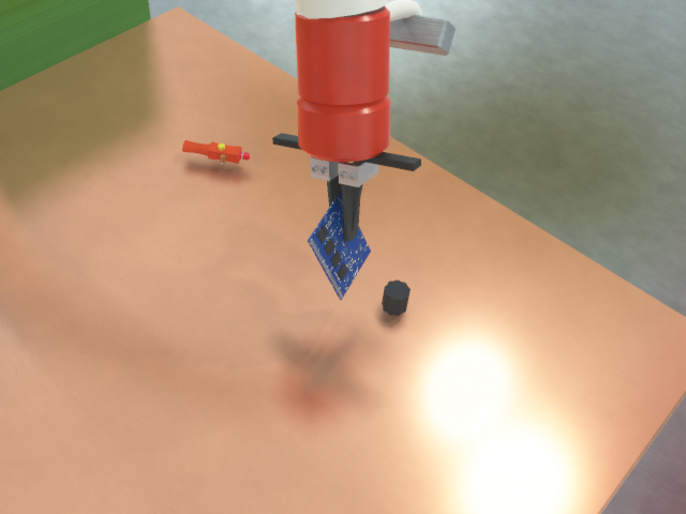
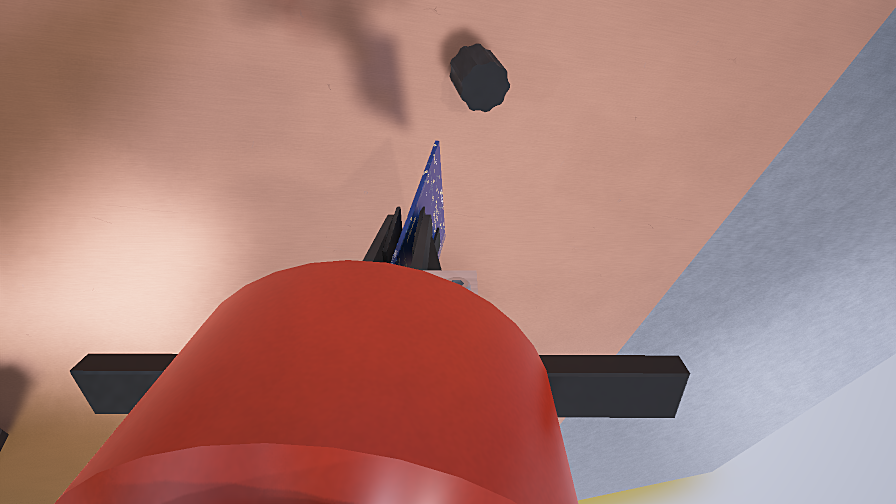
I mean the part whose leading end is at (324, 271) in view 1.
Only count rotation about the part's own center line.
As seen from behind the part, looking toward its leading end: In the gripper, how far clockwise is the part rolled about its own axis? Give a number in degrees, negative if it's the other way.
11
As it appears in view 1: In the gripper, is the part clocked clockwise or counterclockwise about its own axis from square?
Counterclockwise
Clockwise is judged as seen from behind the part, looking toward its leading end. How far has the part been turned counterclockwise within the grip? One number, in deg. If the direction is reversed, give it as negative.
-11
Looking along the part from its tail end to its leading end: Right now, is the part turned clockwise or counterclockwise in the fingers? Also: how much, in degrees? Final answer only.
11 degrees clockwise
